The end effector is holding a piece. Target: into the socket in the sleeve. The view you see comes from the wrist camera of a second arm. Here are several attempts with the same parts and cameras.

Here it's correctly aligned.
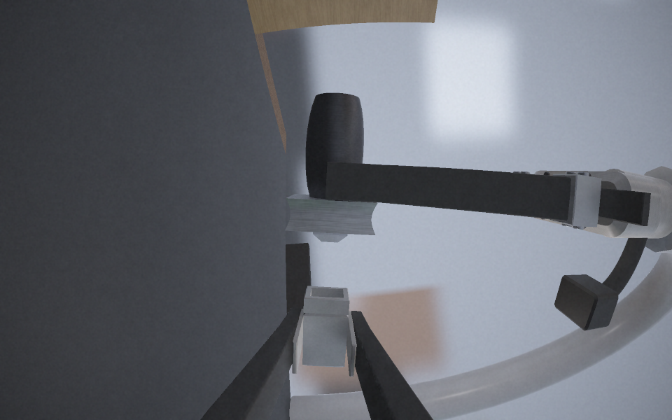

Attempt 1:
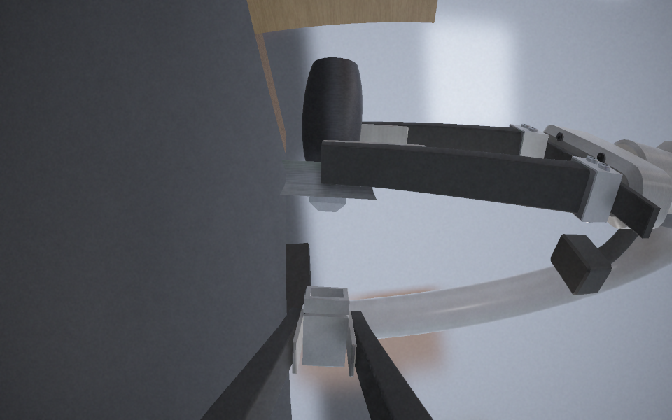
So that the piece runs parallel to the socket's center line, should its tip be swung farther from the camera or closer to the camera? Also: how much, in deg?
2.4° farther
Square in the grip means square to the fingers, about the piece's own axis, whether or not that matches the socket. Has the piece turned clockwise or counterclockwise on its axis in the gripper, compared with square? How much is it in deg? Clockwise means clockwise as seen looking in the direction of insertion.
1.6° counterclockwise
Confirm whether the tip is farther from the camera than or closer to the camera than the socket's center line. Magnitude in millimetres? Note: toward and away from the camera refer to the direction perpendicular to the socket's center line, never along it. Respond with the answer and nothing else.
6.6 mm closer
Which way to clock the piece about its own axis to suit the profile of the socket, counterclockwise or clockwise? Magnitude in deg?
1.2° clockwise
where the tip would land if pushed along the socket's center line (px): [323, 297]

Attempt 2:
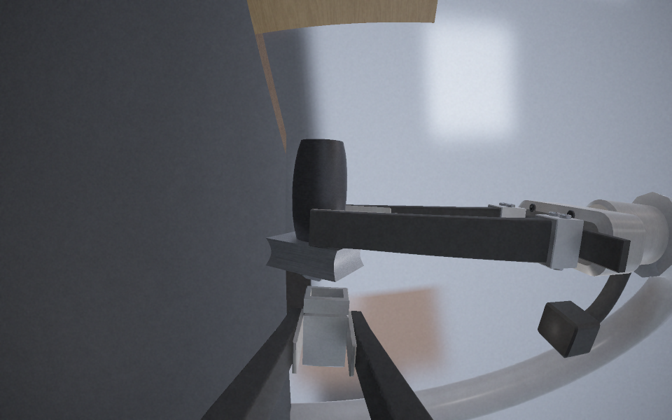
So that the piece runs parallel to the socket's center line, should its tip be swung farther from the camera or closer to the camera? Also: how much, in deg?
0.0°
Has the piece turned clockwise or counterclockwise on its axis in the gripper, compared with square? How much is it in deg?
28.4° clockwise
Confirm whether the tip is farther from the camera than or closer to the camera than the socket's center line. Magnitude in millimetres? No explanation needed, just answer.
4.2 mm farther
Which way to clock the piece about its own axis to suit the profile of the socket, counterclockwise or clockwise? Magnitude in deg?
28.4° counterclockwise
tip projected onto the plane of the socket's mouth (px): [315, 288]

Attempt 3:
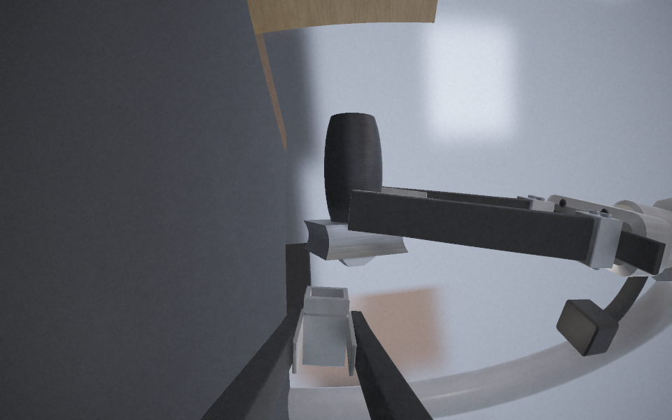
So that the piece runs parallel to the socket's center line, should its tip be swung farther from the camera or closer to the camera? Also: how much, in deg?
3.8° farther
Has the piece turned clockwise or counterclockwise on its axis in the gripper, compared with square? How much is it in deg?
21.4° counterclockwise
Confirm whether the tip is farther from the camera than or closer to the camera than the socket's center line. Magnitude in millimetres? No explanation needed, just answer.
5.6 mm closer
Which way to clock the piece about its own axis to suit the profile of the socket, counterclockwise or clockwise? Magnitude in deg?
21.0° clockwise
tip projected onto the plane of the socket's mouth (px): [351, 298]

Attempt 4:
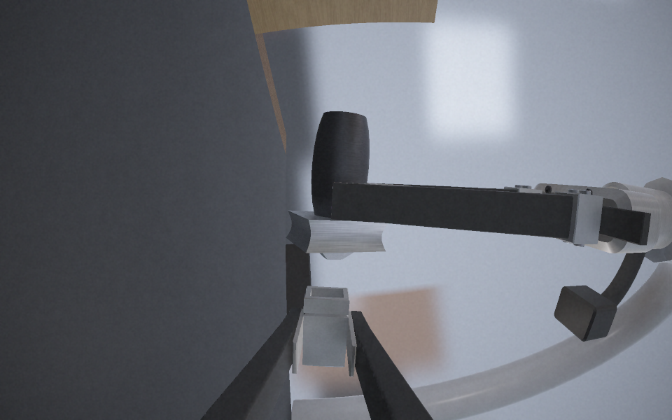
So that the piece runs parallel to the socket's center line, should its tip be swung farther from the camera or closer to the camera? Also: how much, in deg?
1.0° farther
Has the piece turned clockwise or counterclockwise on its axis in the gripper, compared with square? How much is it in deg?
23.6° counterclockwise
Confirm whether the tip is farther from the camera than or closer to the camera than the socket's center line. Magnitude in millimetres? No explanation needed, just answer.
0.0 mm
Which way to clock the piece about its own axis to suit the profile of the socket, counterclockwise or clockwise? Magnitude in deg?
23.6° clockwise
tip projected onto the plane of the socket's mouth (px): [330, 292]

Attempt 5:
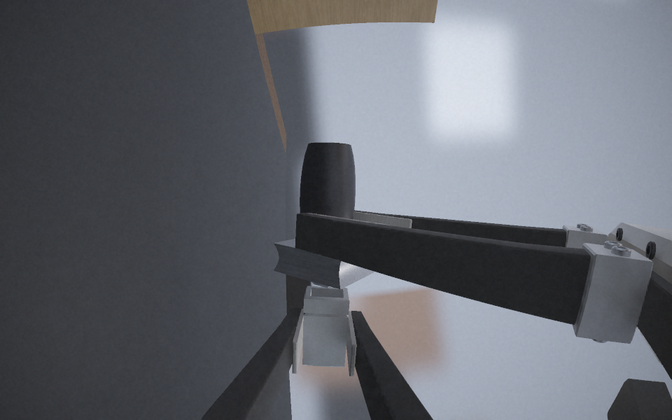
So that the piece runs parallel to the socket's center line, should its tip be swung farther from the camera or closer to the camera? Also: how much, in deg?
0.3° farther
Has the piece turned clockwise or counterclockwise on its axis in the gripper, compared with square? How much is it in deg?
0.0°
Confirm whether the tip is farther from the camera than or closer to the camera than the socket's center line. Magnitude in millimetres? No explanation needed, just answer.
0.8 mm farther
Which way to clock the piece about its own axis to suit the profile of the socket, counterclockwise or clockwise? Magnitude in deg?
33.9° counterclockwise
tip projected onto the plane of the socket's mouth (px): [323, 291]
